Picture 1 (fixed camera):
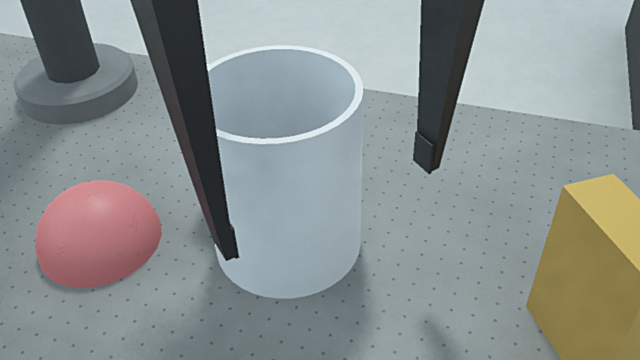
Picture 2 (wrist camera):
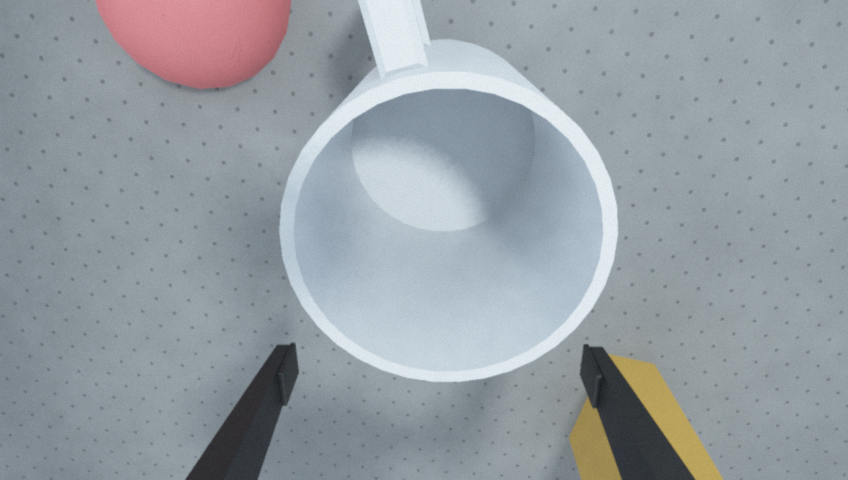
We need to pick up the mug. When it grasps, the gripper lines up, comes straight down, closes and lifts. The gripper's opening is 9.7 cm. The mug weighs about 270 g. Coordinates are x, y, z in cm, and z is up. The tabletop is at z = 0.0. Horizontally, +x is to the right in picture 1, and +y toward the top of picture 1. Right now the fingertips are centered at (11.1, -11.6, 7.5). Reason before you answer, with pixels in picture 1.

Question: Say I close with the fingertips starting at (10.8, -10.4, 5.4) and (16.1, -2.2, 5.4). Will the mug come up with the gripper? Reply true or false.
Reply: Open fingertips: (328, 218) and (417, 117)
Their height above the table: 5.4 cm
Way in: a finger hits the mug at (319, 133).
Answer: false
